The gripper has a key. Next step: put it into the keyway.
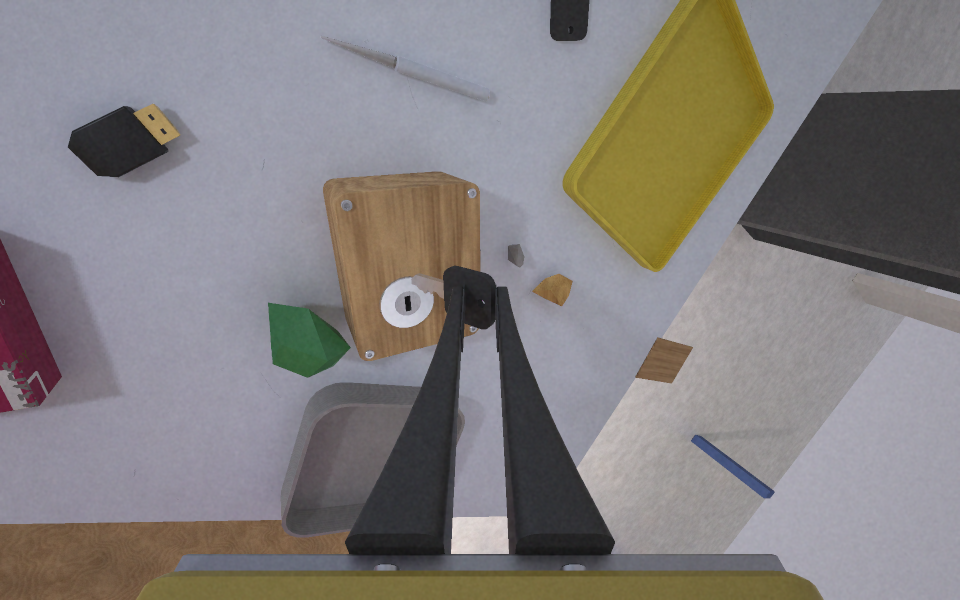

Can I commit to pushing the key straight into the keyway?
No. Tilt the key's back end 29° left, pivoting on its tip. Shift the key 1 mm right and 20 mm down in the image. Then push it straight in.
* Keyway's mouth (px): (408, 303)
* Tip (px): (413, 280)
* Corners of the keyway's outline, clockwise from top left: (404, 296), (410, 295), (411, 310), (405, 311)
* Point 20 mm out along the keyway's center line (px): (419, 319)
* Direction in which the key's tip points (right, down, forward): [-0.83, -0.25, 0.51]
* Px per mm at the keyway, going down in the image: 1.6
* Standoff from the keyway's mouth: 17 mm
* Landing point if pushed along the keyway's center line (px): (403, 269)
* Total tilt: 29°
